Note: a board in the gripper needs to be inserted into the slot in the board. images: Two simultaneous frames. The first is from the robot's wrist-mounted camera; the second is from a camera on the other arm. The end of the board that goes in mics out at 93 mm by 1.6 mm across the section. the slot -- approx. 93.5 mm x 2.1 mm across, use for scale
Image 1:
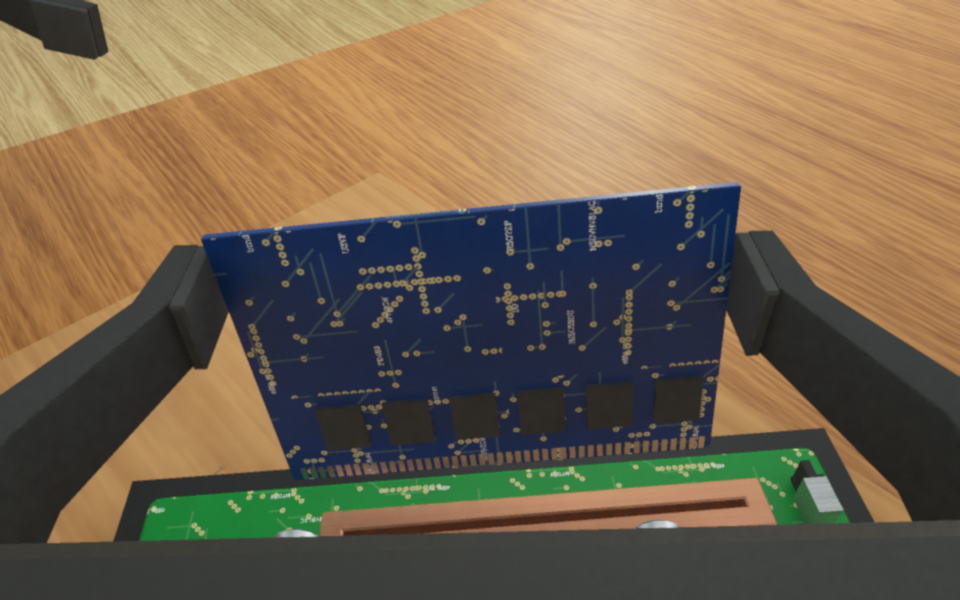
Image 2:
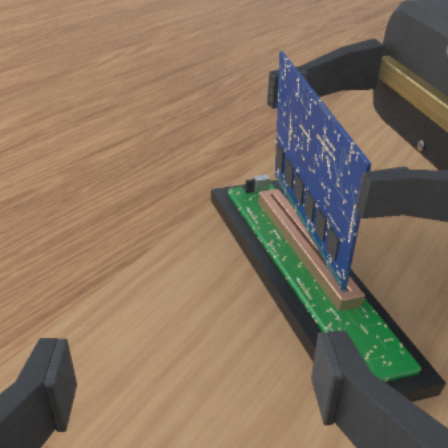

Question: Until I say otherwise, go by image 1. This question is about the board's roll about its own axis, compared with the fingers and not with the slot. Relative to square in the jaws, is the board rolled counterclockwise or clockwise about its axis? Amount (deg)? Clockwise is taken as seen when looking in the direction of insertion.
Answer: 0°
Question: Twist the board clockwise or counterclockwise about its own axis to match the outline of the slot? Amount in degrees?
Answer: Counterclockwise, 4°
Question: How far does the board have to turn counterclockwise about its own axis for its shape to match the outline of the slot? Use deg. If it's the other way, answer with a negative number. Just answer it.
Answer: 4
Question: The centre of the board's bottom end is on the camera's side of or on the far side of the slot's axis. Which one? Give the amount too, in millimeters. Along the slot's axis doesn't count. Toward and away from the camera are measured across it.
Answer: Far side, 5.4 mm
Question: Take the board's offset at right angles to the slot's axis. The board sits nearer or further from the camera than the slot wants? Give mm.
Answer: Further, 5.4 mm.
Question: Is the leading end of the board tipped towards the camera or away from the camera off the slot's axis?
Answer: Towards
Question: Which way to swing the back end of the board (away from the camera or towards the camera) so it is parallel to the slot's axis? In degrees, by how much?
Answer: Towards, 7°
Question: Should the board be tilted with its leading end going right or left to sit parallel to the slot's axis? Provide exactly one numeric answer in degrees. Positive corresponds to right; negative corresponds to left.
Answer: -6
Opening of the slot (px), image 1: (547, 517)
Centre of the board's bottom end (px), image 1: (498, 462)
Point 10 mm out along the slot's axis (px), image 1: (549, 494)
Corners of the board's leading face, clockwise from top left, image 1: (305, 474), (697, 443), (699, 449), (304, 480)
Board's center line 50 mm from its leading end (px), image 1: (474, 277)
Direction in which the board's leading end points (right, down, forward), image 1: [0.10, 0.81, 0.58]
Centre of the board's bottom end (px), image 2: (306, 228)
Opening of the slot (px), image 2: (306, 237)
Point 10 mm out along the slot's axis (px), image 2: (309, 220)
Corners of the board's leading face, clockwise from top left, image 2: (276, 179), (278, 178), (343, 288), (340, 289)
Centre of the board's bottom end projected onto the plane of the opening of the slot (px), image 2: (302, 250)
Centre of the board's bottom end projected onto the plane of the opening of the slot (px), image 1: (498, 493)
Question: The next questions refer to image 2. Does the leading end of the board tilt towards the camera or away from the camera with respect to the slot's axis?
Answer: Away
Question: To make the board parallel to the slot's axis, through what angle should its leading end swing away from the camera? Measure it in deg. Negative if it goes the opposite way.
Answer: -8
